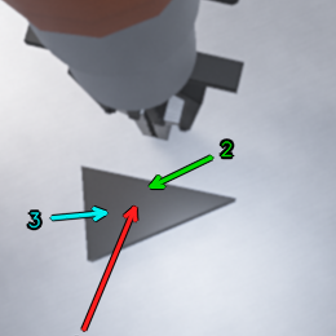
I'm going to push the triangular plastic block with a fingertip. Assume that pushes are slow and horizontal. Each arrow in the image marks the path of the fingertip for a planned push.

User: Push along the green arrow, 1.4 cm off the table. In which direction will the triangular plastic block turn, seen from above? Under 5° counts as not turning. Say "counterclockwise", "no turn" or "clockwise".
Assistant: no turn
